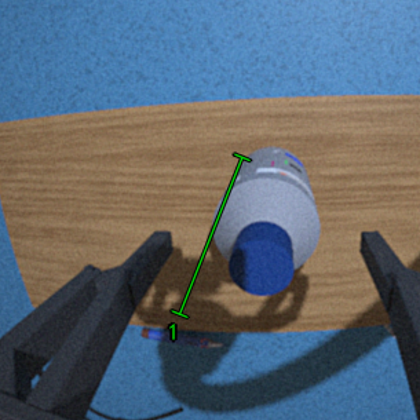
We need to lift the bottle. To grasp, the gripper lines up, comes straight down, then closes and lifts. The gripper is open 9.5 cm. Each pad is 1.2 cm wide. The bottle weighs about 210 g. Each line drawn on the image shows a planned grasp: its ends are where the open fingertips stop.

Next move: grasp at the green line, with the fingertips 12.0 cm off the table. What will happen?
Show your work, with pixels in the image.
Open fingertips: (179, 314) and (242, 157)
Way in: clear.
Between the pads: nothing. They close 0.6 cm to the side of it.
Answer: The fingers miss it, and close on air.
